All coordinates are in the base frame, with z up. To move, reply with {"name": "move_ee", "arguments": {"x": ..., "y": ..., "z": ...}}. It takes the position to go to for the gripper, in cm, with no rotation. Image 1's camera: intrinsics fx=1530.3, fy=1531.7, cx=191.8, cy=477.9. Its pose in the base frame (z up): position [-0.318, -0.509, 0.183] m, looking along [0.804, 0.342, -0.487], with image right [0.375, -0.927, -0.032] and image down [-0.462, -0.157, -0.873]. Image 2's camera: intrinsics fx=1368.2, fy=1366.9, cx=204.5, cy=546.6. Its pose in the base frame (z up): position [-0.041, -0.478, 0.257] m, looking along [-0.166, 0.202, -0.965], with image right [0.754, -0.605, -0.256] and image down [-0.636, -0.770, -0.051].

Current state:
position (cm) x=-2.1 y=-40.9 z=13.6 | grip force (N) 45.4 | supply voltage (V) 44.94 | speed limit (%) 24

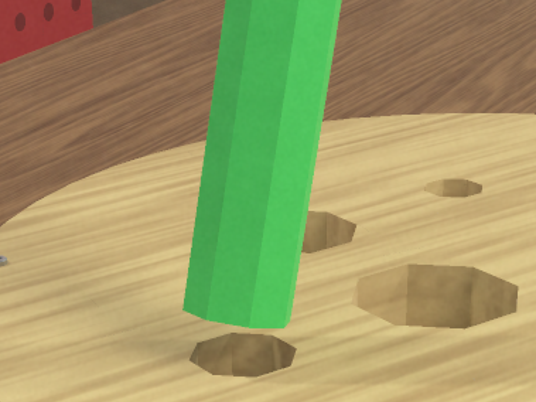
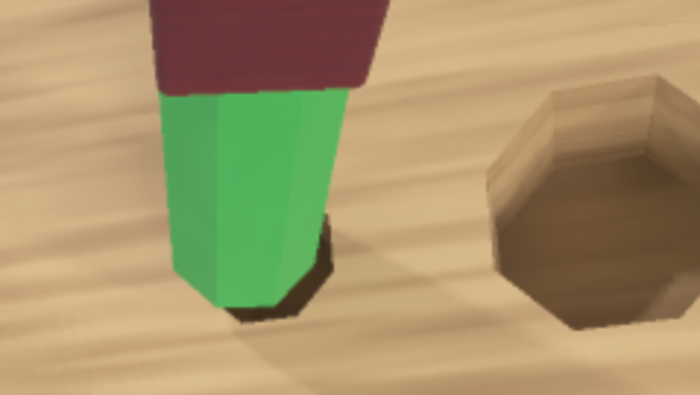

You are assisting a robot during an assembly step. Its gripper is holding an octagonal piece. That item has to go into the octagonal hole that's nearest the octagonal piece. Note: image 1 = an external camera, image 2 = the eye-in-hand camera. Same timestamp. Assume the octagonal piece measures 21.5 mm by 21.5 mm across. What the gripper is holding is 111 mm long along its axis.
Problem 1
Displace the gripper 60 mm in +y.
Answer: {"name": "move_ee", "arguments": {"x": -2.1, "y": -34.9, "z": 13.6}}
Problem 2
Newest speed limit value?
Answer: 24%
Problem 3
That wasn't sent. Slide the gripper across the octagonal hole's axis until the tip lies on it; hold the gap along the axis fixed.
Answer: {"name": "move_ee", "arguments": {"x": -2.0, "y": -41.0, "z": 13.6}}
